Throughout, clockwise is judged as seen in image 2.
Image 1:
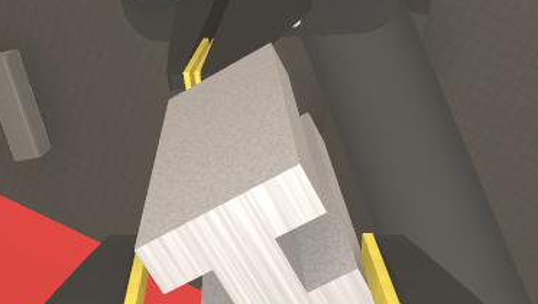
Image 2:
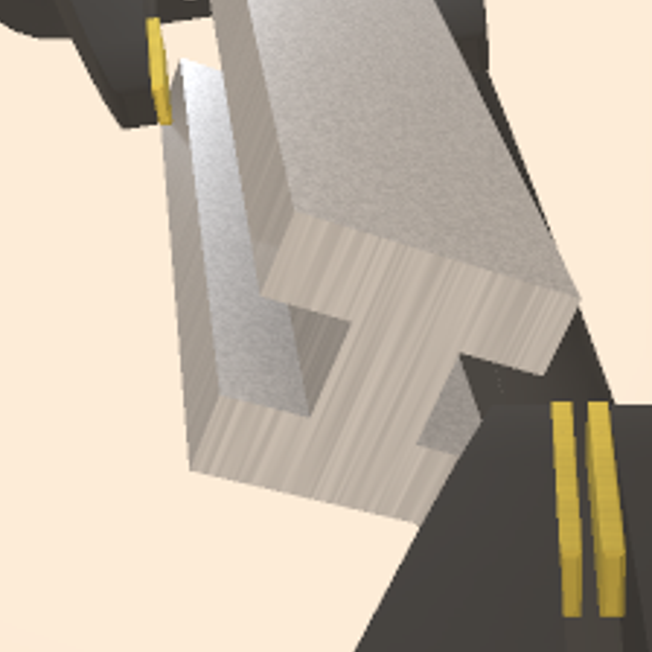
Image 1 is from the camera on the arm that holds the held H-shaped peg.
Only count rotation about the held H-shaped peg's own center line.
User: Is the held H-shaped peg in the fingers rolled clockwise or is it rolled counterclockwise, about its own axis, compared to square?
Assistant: clockwise

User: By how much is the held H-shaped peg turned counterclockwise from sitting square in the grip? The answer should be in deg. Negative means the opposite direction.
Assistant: -29
